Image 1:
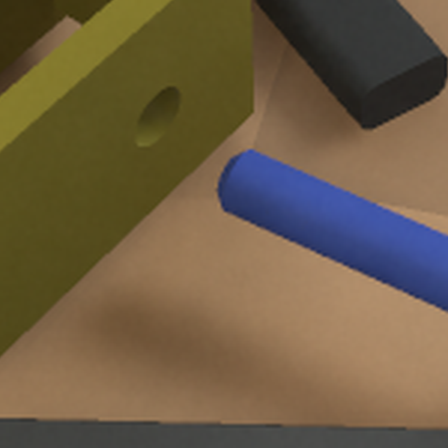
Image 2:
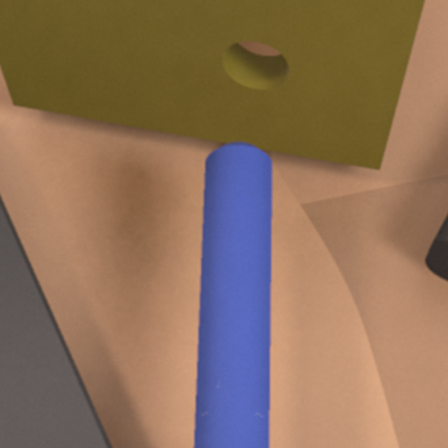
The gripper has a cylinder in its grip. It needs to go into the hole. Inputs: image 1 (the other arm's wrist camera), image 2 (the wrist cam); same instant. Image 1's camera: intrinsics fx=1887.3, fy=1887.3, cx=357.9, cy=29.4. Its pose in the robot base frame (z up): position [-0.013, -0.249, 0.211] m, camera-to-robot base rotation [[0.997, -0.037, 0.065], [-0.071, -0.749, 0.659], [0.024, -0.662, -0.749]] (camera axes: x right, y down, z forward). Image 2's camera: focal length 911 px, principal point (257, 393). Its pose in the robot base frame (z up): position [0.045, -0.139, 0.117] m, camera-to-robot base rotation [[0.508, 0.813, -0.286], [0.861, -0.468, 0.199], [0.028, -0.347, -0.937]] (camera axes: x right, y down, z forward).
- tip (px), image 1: (228, 175)
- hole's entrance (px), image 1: (158, 116)
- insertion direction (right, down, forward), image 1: [-0.80, -0.47, 0.39]
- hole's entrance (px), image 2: (255, 66)
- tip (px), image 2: (238, 154)
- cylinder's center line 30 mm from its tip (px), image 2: (233, 374)
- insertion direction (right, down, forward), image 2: [0.19, -0.92, 0.35]
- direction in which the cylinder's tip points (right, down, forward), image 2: [0.01, -0.94, 0.34]
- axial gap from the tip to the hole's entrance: 11.4 mm
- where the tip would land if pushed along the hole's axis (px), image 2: (255, 83)
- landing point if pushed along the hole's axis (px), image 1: (160, 132)
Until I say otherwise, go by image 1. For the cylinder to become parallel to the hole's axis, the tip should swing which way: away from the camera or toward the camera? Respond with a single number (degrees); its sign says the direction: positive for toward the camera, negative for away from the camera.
-6
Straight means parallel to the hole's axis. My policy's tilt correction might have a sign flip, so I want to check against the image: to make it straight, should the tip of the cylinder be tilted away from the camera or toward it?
The tip should be tilted away from the camera.
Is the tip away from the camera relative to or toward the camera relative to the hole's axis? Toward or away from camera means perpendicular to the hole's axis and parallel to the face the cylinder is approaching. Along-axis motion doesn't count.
away
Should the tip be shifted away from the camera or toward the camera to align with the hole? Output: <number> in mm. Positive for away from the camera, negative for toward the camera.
-2.9
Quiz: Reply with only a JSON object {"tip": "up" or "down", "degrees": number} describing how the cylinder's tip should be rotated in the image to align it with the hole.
{"tip": "up", "degrees": 8}
